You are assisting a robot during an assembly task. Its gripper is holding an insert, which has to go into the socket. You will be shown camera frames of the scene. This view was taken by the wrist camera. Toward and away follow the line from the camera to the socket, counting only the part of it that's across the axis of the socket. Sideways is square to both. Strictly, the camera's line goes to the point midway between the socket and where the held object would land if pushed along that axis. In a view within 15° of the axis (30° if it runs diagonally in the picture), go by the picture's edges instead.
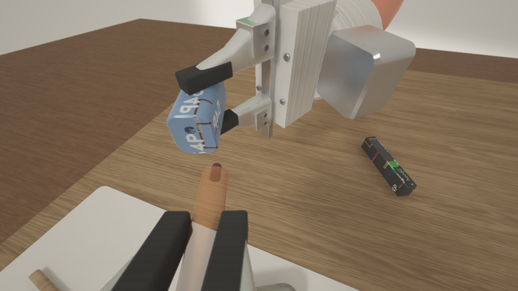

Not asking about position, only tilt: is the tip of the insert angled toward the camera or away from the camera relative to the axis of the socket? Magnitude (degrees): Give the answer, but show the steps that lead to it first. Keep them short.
Tip at (217, 165)
30 mm back along its center line: (205, 231)
If it were straight, that would be at (205, 231)
The difference has a component of 0.0 px away from the camera
At about 0.94 px/mm, that's 0.0 / 0.94 = 0.0 mm
Its rear end leans asin(0.0 / 30) = 0° that way
=> 0°
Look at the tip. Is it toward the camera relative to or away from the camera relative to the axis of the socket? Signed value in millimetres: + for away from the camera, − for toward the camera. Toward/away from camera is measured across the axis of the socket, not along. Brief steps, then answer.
Tip at (217, 165), socket at (190, 130)
Gap along the axis ≈ 15.8 mm
Pushed straight in, it lands at (221, 140)
Its miss has a component of 2.4 px away from the camera
Scale that way ≈ 1.31 px/mm
Offset = 2.4 / 1.31 = 1.8 mm
=> +1.8
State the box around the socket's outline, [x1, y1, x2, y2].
[184, 126, 195, 134]
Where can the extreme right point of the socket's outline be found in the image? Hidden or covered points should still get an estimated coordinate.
(195, 132)
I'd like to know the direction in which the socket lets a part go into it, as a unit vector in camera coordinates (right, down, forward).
[-0.01, -0.75, 0.66]
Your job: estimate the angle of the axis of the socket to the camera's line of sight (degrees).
47°
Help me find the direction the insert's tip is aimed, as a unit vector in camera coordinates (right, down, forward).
[-0.01, -0.75, 0.66]
